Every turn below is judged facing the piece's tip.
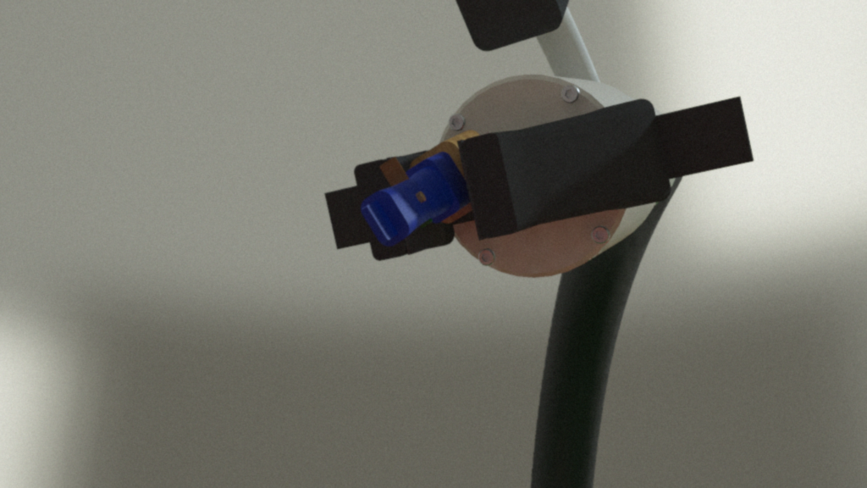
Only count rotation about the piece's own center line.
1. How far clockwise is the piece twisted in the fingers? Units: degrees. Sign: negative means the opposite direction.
-18
